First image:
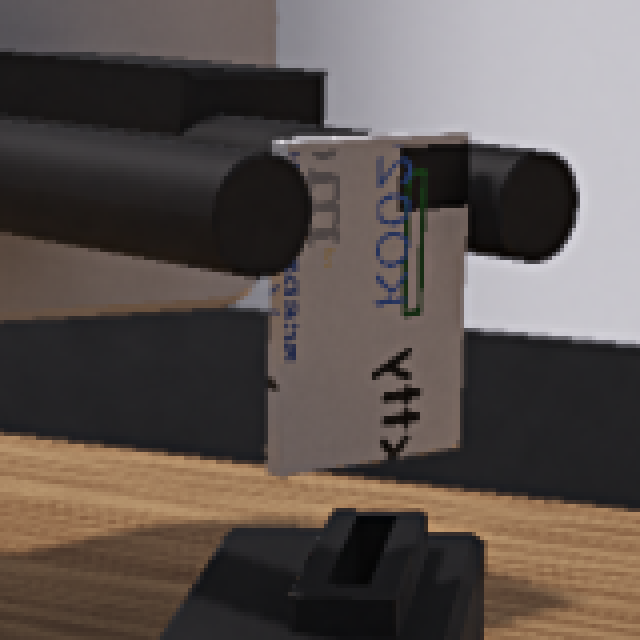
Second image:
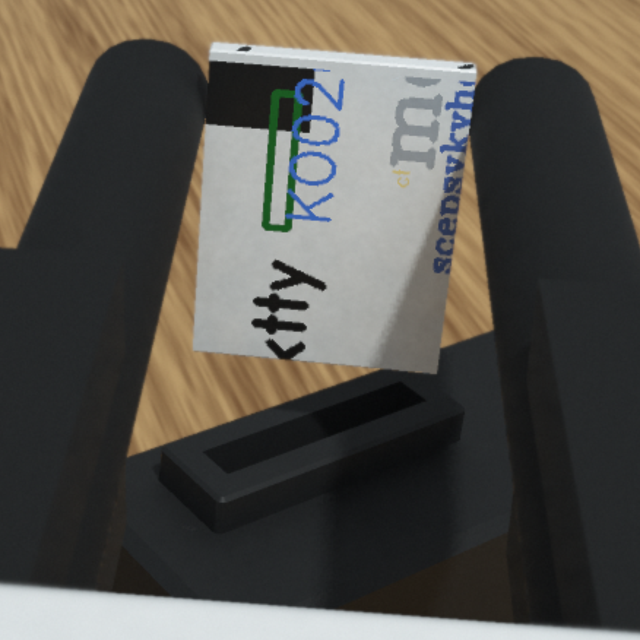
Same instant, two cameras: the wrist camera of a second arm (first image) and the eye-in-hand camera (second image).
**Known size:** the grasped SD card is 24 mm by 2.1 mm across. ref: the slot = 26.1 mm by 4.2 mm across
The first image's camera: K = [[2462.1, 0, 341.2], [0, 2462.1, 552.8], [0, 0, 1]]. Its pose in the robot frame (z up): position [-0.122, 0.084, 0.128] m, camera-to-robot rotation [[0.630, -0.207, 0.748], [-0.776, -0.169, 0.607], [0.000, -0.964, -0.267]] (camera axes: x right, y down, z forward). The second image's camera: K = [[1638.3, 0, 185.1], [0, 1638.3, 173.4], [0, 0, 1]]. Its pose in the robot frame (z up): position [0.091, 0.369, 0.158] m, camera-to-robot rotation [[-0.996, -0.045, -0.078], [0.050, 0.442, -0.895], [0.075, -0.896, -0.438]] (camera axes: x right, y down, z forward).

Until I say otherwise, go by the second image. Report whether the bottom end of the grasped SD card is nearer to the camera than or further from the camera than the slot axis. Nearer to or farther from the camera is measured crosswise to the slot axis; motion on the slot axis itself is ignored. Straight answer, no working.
nearer
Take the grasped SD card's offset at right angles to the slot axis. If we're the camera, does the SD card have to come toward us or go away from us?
away from us
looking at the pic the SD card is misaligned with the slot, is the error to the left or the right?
to the left
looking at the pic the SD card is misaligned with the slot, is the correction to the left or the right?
to the right
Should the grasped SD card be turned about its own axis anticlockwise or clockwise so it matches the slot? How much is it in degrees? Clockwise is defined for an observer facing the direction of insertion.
41° anticlockwise
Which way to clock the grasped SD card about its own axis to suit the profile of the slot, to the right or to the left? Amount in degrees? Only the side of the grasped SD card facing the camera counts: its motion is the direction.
41° right
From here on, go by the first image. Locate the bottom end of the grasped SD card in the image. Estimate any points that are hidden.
[365, 460]
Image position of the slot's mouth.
[363, 548]
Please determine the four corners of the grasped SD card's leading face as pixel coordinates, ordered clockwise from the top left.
[266, 474], [444, 444], [458, 447], [280, 478]
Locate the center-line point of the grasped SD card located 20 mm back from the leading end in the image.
[371, 260]
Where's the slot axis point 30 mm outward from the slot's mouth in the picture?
[363, 248]
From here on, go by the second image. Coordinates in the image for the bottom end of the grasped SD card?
[314, 358]
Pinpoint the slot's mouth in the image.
[318, 425]
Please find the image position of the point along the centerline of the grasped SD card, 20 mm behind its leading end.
[331, 175]
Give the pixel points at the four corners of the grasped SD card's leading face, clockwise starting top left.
[194, 341], [435, 364], [436, 375], [192, 352]
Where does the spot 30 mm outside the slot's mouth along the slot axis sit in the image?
[353, 159]
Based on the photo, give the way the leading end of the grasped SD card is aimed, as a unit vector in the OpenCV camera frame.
[-0.05, 0.90, 0.43]
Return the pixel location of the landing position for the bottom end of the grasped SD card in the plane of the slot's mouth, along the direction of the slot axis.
[304, 430]
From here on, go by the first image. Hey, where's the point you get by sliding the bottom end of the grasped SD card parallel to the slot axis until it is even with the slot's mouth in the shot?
[365, 544]
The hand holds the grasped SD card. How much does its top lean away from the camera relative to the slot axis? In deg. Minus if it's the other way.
1
